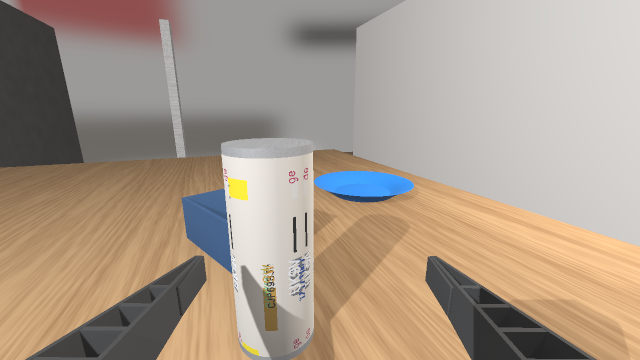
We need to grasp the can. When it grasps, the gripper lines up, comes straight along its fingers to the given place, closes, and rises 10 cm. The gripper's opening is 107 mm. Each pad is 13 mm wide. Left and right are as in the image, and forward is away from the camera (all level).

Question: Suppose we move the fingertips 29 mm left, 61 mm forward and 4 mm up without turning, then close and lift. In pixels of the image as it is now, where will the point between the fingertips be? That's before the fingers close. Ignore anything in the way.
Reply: (276, 214)

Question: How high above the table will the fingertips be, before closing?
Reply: 82 mm

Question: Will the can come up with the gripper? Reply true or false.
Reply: true
